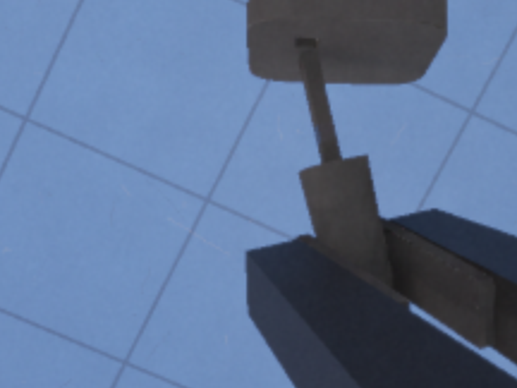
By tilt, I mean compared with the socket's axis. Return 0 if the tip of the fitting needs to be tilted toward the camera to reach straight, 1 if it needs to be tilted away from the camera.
1
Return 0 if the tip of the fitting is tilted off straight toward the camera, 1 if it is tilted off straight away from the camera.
0
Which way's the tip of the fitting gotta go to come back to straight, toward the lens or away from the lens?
Away
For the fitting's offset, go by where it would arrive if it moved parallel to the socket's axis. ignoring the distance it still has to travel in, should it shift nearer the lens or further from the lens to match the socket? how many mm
nearer the lens, 3.2 mm
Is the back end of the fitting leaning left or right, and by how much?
Right, 14°
